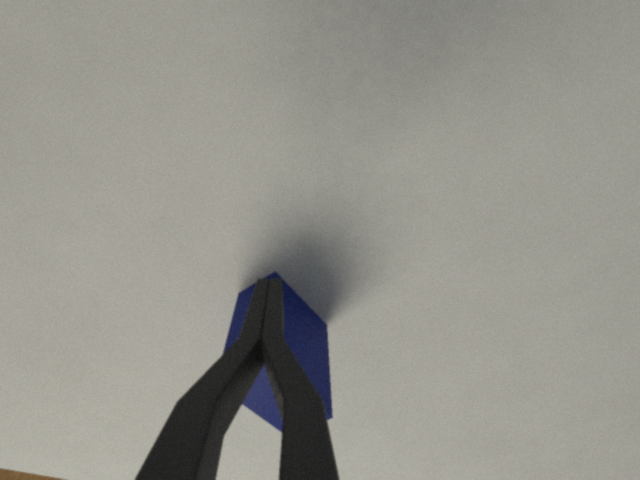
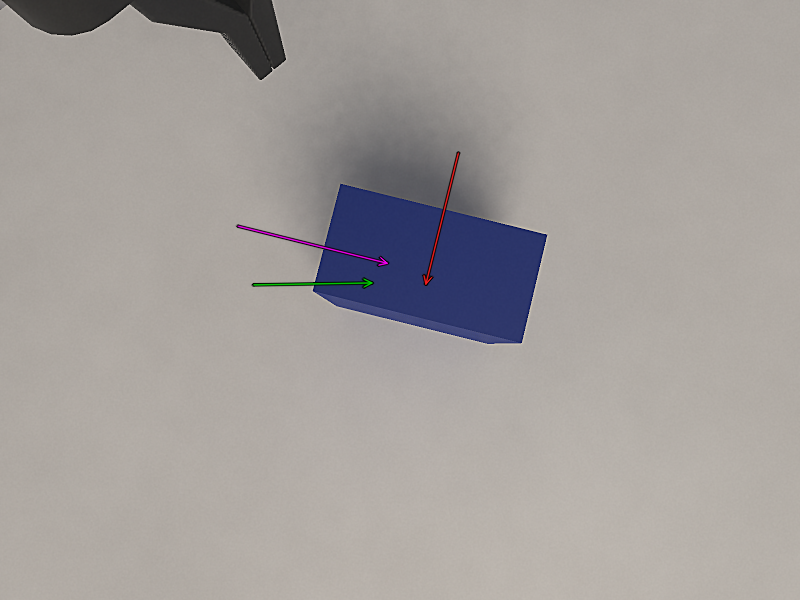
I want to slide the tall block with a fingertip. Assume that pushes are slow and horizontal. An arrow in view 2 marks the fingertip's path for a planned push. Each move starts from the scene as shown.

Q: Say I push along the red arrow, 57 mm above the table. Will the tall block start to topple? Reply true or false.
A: true

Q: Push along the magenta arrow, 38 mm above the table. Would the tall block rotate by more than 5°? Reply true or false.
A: false
